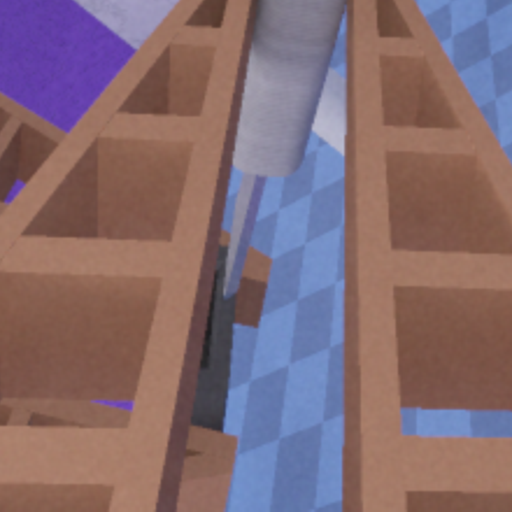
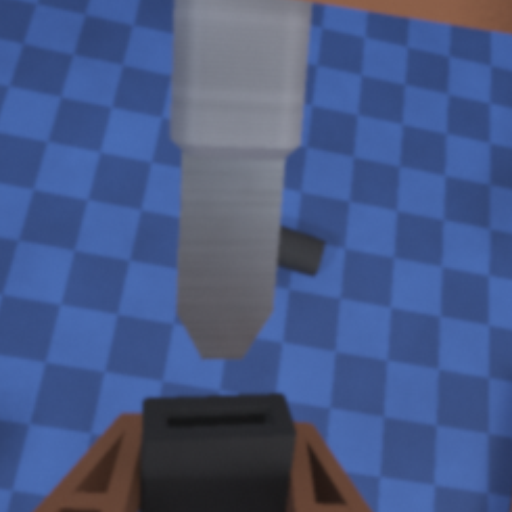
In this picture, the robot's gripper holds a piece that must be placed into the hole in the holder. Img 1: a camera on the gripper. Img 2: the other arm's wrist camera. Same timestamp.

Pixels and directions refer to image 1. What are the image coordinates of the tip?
(227, 279)

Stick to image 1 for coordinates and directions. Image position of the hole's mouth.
(206, 312)

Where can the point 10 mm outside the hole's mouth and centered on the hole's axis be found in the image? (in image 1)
(210, 269)

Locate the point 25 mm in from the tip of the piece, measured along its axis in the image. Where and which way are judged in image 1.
(256, 166)

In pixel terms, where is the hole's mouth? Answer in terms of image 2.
(218, 415)

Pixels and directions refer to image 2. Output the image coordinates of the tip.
(222, 358)

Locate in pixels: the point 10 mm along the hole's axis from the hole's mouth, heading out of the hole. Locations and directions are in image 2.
(222, 360)

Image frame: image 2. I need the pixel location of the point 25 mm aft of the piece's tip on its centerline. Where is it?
(231, 200)

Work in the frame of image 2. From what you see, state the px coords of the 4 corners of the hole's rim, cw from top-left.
(167, 412), (265, 408), (268, 419), (168, 423)

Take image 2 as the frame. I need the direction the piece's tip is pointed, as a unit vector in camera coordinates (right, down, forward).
[-0.07, 0.97, 0.25]

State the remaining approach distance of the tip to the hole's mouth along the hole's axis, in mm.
8.3 mm

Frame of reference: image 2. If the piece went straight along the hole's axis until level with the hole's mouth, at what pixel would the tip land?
(218, 403)

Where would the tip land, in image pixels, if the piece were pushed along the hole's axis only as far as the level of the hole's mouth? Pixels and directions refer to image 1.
(223, 314)

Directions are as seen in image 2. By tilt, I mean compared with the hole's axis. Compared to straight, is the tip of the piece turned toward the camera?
Yes

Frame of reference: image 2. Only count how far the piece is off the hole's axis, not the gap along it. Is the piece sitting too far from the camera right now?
Yes

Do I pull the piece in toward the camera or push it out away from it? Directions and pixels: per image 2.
Pull it in toward the camera, 3.0 mm.
